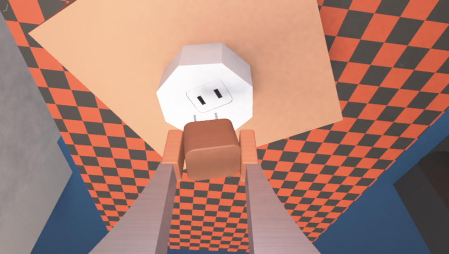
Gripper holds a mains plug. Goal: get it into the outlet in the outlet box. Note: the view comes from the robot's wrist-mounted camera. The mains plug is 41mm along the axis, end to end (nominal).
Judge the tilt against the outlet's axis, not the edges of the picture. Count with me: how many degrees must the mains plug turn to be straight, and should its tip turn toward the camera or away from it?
10 degrees, toward the camera.
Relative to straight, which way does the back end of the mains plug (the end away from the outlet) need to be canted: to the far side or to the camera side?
Far side
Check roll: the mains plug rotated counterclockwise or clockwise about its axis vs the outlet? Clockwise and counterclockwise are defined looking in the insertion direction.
Clockwise
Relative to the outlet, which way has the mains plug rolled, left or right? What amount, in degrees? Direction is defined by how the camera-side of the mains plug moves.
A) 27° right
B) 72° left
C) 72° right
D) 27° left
A
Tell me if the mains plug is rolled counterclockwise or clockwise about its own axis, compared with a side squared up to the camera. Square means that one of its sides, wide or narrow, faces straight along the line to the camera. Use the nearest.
Clockwise
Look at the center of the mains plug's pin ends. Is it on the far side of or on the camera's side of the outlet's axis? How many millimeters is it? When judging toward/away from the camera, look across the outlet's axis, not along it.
Far side, 0.7 mm
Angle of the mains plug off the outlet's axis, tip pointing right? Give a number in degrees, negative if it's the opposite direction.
-9
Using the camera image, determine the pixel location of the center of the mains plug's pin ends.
(205,117)
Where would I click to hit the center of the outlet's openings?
(209,97)
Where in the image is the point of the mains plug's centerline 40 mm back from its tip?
(213,162)
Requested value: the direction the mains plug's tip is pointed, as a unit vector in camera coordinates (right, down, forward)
[-0.17, -0.57, 0.80]
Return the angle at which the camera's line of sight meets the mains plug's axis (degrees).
34°
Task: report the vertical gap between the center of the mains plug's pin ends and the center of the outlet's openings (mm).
19.8 mm
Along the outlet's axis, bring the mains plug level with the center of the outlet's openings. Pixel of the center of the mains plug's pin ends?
(206,97)
